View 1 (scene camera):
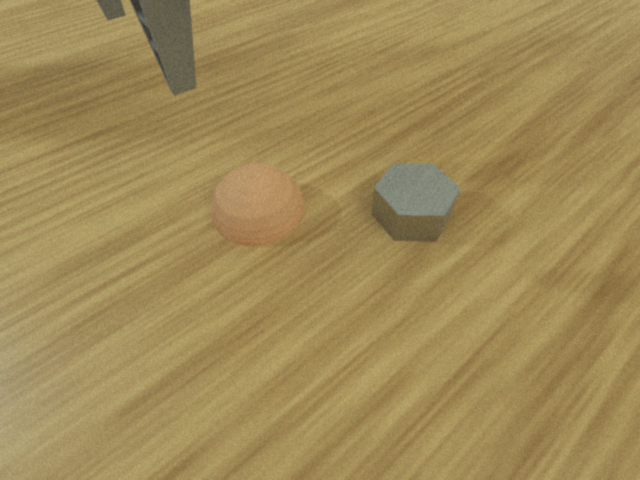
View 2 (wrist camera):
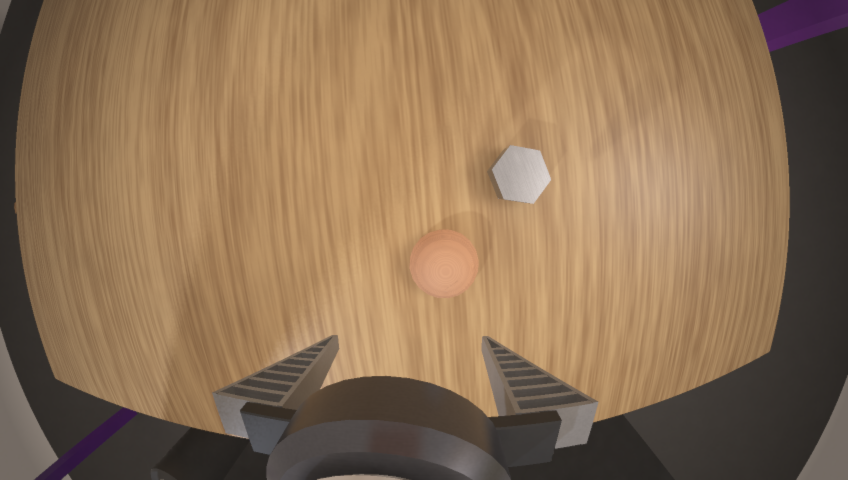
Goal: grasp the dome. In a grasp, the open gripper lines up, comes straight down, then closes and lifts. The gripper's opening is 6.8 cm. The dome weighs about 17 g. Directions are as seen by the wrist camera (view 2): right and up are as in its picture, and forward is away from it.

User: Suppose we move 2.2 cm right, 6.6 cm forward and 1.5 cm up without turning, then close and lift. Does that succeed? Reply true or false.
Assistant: false

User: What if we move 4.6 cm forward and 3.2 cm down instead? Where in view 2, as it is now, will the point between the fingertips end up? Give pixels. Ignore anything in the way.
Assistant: [412, 369]

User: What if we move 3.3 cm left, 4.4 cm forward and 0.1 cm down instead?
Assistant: [358, 321]

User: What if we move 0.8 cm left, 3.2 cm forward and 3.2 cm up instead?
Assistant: [397, 270]

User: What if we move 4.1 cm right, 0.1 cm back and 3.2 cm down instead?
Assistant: [492, 402]

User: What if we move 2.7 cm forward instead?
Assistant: [410, 328]

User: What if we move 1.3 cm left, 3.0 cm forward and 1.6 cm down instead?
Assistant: [389, 354]

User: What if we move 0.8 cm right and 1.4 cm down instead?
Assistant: [425, 372]

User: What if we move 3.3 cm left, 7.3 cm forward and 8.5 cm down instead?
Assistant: [370, 417]
